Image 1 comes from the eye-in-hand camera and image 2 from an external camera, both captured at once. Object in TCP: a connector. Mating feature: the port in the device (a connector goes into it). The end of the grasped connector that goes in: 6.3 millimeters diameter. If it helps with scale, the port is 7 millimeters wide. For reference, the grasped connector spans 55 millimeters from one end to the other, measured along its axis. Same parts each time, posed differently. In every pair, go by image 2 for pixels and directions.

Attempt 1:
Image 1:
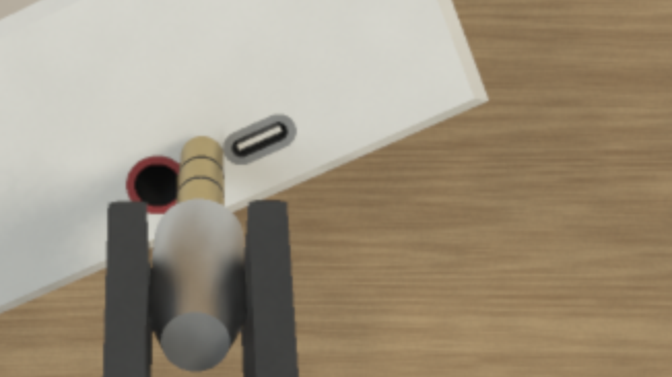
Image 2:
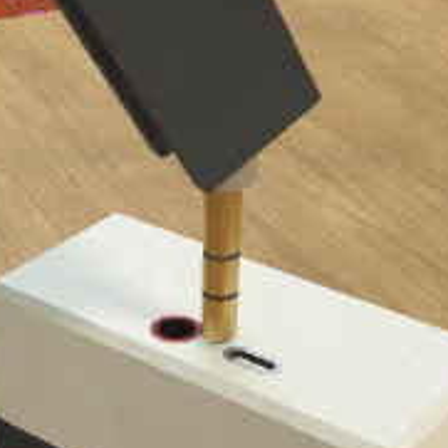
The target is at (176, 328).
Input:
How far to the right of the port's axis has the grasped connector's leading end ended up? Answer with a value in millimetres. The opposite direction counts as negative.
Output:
7.6
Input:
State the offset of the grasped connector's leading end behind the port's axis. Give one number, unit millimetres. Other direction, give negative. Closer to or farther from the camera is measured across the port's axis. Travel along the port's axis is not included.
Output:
-3.3

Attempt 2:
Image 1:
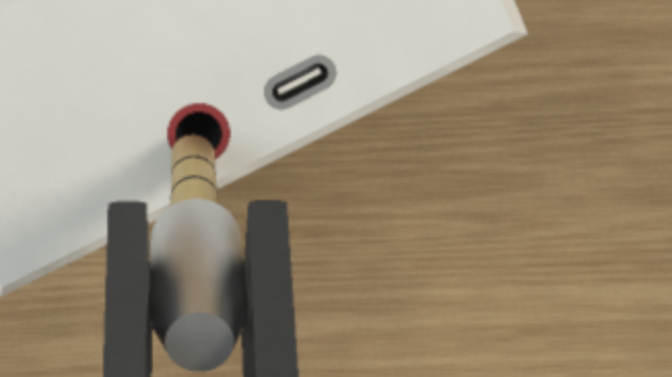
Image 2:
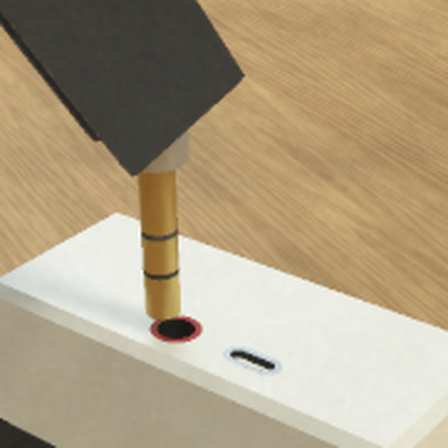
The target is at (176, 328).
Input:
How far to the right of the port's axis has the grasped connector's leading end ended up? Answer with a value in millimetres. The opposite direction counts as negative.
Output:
-2.3
